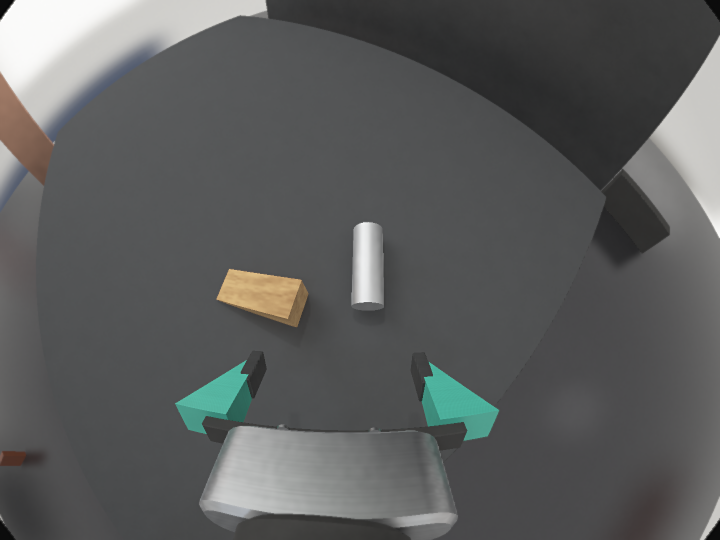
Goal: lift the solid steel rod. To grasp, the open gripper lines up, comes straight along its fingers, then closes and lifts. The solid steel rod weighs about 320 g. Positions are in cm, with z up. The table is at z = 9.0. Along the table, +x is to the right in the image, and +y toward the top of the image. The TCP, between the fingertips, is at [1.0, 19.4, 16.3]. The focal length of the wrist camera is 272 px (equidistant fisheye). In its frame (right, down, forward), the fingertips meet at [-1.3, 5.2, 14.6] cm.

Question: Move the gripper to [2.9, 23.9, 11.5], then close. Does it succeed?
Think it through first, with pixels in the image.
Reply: Open fingertips: [312, 308] and [420, 307]
Their height above the table: 2.5 cm
Way in: clear.
Between the pads: nothing. They close 0.2 cm short of it.
Answer: No.
